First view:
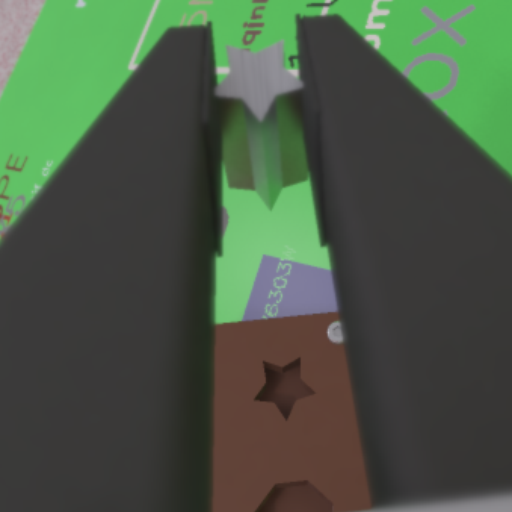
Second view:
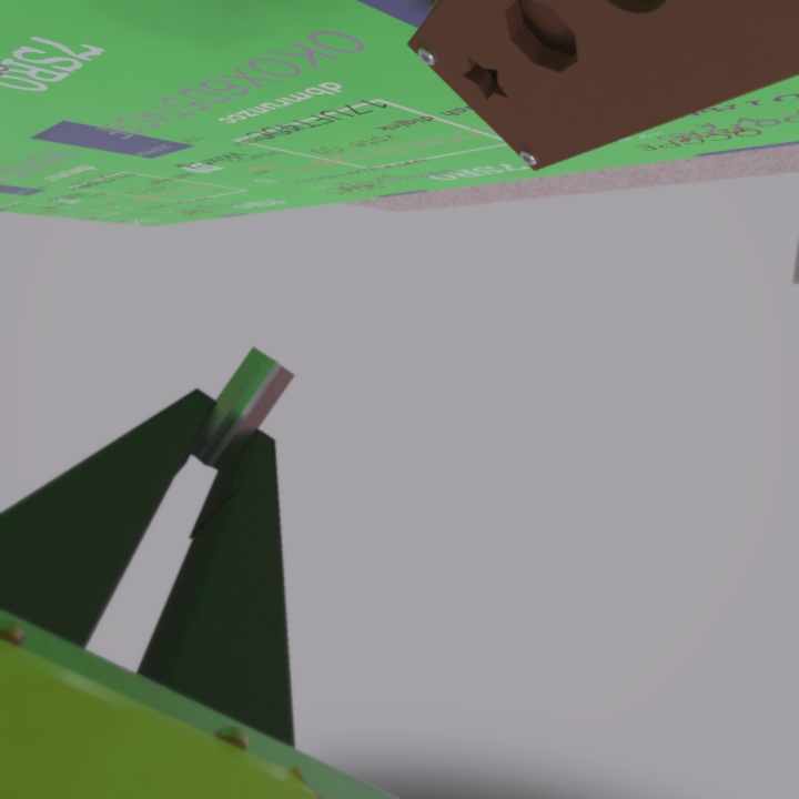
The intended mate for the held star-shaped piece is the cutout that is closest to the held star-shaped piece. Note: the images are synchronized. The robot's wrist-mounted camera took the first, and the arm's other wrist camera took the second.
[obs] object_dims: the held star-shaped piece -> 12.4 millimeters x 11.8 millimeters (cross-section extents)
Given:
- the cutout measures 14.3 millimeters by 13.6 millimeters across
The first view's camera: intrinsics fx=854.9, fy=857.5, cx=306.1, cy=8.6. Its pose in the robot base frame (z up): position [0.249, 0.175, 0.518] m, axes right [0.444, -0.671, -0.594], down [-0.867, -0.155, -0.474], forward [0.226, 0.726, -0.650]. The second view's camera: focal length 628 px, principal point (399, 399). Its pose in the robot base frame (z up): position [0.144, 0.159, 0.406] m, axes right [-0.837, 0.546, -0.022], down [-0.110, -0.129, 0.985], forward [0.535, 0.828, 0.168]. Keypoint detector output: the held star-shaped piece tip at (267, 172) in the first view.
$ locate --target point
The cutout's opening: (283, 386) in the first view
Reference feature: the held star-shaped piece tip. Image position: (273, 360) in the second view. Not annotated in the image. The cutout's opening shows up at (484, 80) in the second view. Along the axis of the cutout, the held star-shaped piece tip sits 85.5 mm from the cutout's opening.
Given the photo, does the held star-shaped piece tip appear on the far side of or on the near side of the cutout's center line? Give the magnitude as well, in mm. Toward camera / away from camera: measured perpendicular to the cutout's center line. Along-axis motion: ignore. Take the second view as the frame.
6.3 mm to the far side
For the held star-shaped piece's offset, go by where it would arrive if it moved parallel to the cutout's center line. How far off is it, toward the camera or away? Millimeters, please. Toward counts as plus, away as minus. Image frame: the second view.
-6.3 mm
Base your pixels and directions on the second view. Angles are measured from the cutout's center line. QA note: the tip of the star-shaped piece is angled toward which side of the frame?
Left
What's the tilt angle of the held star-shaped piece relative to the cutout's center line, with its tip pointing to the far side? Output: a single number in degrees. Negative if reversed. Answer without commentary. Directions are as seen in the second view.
6
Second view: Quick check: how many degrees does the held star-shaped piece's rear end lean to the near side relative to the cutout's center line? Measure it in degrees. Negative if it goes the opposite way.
6
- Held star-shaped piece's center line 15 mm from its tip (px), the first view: (262, 128)
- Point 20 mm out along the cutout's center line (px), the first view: (281, 356)
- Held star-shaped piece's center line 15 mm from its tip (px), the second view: (238, 410)
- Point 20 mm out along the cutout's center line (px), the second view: (436, 145)
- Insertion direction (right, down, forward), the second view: [0.59, -0.81, 0.03]
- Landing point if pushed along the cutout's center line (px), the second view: (474, 88)
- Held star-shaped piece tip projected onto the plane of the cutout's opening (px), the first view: (281, 357)
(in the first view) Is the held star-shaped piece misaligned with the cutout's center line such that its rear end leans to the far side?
No
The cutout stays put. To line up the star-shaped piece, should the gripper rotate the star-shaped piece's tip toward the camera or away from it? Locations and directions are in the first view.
Rotate the tip 6° toward the camera.
